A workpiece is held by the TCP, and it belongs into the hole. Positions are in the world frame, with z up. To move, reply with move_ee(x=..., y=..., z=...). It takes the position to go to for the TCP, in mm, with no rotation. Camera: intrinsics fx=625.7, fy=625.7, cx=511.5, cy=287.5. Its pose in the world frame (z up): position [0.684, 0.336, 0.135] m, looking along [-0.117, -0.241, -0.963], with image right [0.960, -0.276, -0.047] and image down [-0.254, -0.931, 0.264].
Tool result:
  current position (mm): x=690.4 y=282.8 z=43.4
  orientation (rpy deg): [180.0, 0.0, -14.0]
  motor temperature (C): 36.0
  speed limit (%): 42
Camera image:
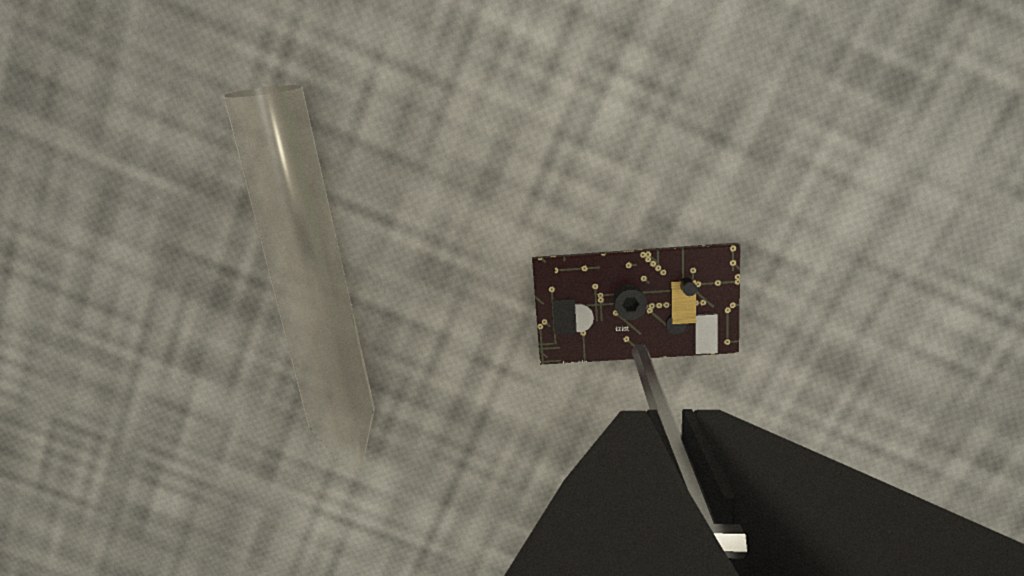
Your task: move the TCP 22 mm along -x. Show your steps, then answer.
Now at x=690.4 y=282.8 z=43.4
Move by x=-22.0 y=0.0 z=0.0
x: 690.4 - 22.0 = 668.4
y: 282.8 + 0.0 = 282.8
z: 43.4 + 0.0 = 43.4
Answer: move_ee(x=668.4, y=282.8, z=43.4)
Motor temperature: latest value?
36.0 C
